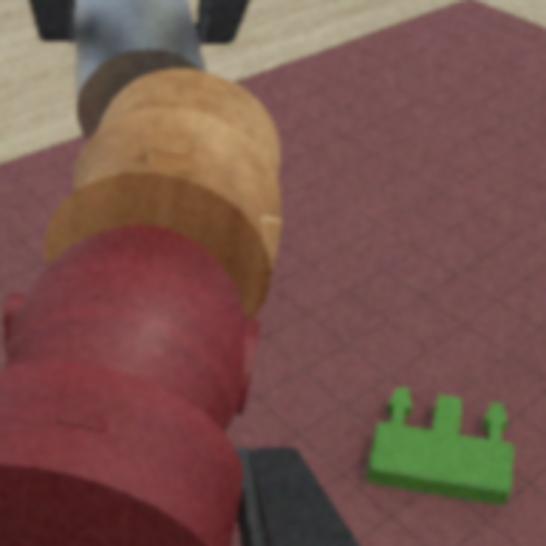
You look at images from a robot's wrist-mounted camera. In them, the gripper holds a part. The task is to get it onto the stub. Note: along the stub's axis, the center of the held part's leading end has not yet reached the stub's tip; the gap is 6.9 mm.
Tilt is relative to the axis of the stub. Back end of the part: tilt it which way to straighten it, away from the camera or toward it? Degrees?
Away from the camera, 4°

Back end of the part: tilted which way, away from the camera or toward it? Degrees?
Toward the camera, 4°

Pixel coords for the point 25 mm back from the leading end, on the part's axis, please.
(157, 262)

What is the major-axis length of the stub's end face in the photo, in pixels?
138

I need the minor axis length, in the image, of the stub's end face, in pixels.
115

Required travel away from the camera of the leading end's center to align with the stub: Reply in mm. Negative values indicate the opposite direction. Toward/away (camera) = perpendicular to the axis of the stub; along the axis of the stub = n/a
-3.3

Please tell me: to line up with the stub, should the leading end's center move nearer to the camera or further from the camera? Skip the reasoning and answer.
Nearer

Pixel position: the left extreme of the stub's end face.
(77, 121)

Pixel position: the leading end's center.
(189, 148)

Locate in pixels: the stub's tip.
(145, 109)

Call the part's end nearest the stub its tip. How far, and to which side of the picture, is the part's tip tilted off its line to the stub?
15° to the right

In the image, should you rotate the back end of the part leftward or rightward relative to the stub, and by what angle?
Rightward, 15°

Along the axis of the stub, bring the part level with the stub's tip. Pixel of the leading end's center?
(184, 121)
